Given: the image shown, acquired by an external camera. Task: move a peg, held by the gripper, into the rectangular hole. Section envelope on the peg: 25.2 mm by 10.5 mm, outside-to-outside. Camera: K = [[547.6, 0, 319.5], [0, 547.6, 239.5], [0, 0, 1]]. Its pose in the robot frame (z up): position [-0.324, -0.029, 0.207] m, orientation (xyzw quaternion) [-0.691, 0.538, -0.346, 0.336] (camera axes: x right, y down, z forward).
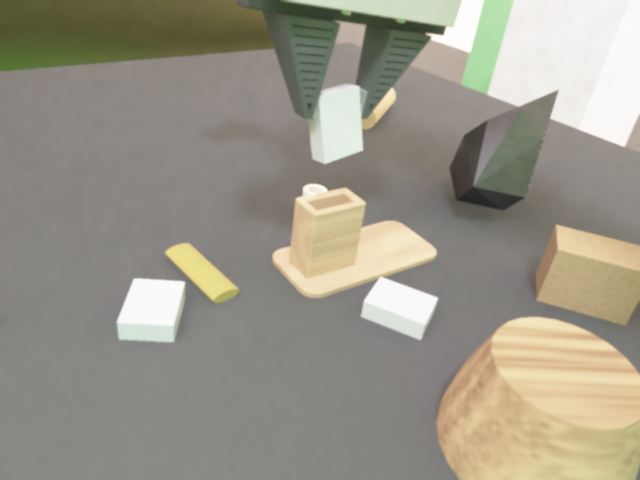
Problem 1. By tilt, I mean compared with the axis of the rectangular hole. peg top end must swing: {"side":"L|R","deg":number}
{"side":"R","deg":12.1}
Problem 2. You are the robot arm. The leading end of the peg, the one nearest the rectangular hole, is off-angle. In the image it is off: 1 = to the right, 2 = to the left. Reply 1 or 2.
1
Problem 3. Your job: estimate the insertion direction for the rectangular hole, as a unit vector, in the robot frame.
[0.00, 0.00, -1.00]
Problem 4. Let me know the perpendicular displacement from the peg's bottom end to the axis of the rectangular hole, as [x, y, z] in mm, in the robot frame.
[0.0, 0.0, 0.0]
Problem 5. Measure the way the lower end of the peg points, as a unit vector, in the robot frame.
[-0.03, -0.21, -0.98]
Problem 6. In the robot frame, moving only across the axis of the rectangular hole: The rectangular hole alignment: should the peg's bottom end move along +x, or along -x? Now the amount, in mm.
0.0 mm
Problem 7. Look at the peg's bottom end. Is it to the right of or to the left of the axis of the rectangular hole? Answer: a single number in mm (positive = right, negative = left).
0.0
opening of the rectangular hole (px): [331, 200]
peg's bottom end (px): [337, 154]
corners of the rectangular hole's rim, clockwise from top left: [306, 200], [344, 192], [355, 200], [317, 209]
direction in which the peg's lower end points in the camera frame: [0.09, 0.87, 0.48]
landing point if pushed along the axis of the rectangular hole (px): [331, 200]
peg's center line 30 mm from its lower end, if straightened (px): [346, 98]
